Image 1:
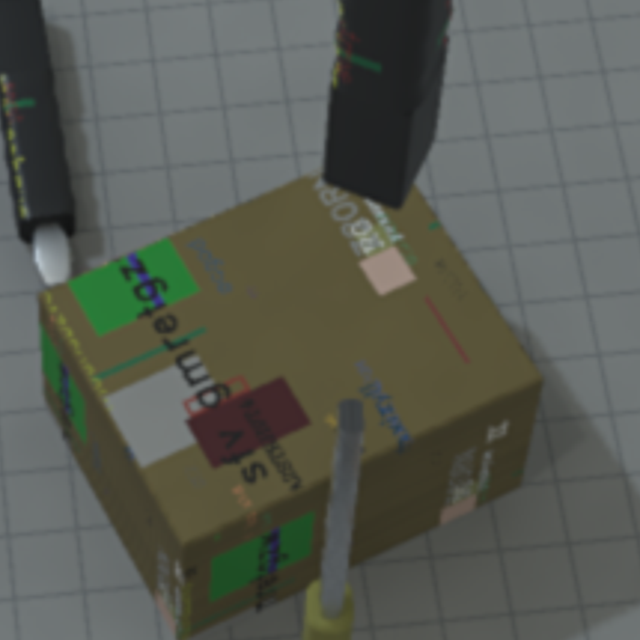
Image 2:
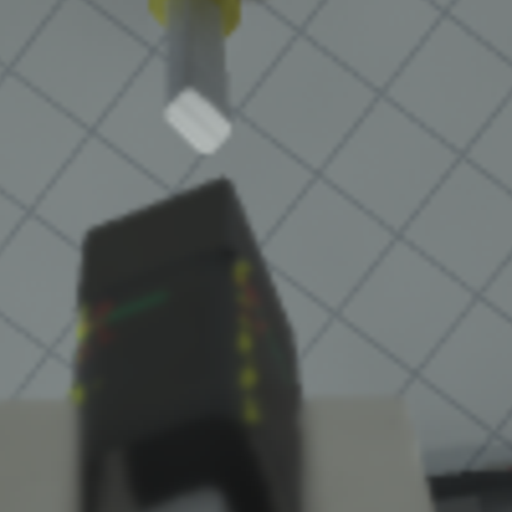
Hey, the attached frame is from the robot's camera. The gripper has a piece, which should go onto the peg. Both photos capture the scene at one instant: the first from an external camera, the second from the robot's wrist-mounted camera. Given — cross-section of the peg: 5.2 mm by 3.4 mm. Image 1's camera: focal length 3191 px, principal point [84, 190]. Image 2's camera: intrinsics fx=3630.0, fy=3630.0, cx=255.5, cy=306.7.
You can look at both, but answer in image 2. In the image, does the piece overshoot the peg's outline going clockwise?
Yes.
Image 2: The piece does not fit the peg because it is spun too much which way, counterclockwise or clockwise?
clockwise
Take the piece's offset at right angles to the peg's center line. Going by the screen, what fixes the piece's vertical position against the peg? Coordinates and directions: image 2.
Bring it lower
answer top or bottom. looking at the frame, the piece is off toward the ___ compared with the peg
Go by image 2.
top
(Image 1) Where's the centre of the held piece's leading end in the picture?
[378, 159]
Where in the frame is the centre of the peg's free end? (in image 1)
[351, 416]
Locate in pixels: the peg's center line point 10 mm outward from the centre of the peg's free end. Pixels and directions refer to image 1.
[355, 381]
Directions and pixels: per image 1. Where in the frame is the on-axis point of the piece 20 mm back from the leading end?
[389, 66]
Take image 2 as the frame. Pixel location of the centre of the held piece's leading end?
[189, 287]
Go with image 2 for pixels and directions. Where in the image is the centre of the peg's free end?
[198, 121]
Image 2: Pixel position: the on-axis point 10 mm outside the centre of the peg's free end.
[198, 144]
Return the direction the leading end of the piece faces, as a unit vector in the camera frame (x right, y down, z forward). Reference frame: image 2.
[-0.02, -0.23, 0.97]
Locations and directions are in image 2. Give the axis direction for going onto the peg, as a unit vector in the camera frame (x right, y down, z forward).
[-0.02, -0.23, 0.97]
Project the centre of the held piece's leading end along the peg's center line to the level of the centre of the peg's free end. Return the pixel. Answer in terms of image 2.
[187, 110]
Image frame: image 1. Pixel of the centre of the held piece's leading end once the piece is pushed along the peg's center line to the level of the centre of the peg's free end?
[351, 407]
